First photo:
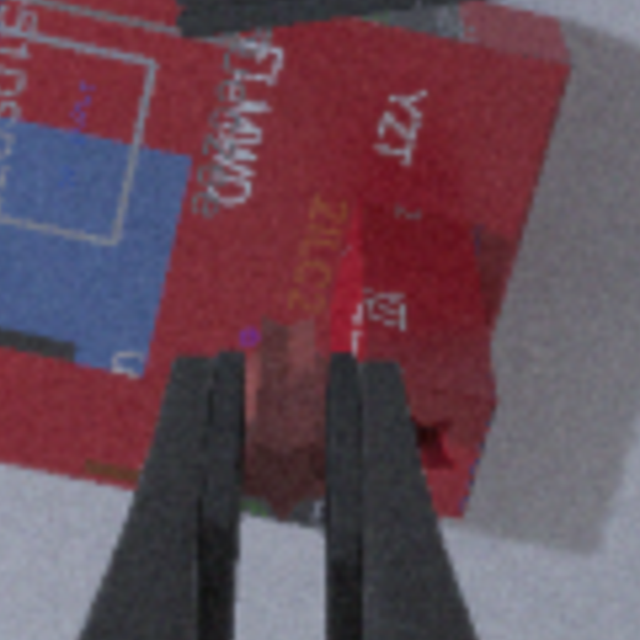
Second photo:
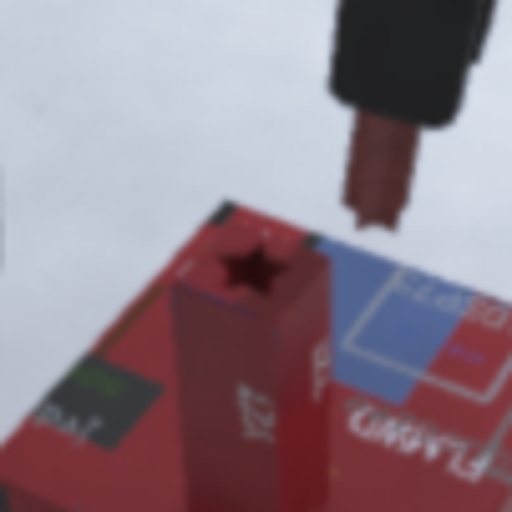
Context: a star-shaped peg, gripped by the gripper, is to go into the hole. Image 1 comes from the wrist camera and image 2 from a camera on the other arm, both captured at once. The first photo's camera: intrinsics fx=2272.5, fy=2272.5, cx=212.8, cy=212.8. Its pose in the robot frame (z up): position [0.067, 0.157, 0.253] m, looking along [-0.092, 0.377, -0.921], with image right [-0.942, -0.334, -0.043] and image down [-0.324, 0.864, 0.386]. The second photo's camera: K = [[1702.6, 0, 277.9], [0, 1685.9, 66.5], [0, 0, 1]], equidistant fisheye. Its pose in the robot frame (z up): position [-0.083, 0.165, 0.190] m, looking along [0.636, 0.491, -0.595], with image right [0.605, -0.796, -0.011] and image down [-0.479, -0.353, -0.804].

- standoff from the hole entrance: 0.5 mm
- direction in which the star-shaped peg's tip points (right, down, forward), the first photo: [0.04, -0.29, 0.96]
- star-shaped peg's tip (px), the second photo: (374,212)
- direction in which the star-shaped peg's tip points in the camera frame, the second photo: [-0.08, 0.78, 0.62]
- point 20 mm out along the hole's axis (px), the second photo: (247,126)
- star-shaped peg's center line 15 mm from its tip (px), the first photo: (285,410)
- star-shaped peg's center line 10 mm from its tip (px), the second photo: (385,146)
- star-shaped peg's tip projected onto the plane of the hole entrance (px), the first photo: (286,347)
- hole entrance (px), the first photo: (415,449)
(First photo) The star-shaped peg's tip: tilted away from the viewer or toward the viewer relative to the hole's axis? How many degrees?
6° away
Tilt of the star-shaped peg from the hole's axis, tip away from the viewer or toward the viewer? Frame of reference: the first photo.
away
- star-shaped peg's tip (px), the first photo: (286,349)
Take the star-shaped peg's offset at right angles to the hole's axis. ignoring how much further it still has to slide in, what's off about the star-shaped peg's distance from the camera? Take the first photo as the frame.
it's too close
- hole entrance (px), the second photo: (251,268)
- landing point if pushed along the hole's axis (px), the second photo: (374,215)
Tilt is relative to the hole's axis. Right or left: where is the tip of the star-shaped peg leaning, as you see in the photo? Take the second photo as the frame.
left
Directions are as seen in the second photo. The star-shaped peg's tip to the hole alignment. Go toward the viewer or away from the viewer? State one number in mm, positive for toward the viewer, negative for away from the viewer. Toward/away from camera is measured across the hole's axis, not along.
8.8
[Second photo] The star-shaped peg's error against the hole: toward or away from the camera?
Away
